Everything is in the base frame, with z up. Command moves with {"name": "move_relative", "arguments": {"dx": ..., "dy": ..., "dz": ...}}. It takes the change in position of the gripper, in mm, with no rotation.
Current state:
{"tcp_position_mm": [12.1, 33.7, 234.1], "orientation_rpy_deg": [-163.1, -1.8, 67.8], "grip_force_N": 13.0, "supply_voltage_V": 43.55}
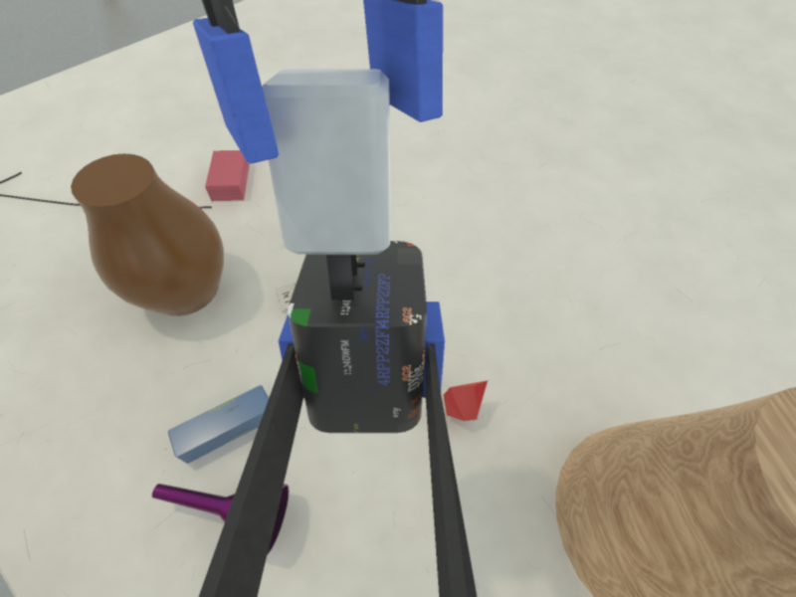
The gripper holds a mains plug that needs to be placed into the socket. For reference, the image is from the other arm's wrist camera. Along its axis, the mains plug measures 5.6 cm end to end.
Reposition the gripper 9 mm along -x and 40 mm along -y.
{"name": "move_relative", "arguments": {"dx": -9.0, "dy": -40.0, "dz": 0.0}}
